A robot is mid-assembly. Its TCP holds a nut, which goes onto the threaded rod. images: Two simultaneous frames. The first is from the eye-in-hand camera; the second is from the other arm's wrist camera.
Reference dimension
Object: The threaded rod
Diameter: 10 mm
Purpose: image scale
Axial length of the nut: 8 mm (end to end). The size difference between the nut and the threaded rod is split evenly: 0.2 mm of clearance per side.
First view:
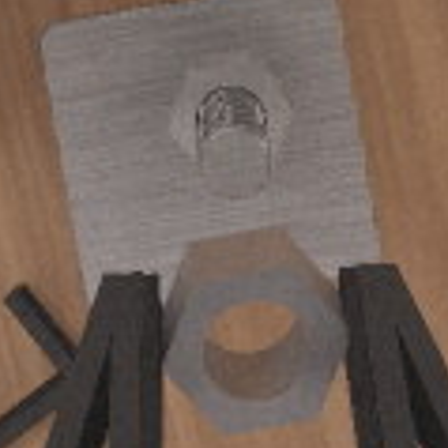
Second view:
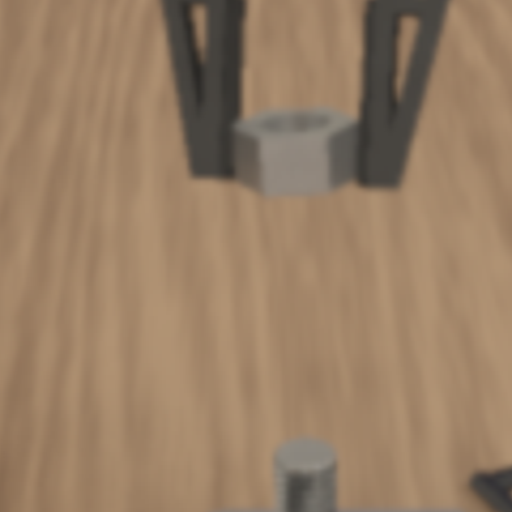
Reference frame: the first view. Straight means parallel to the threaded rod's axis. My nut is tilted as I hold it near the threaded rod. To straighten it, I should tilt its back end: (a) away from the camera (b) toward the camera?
b
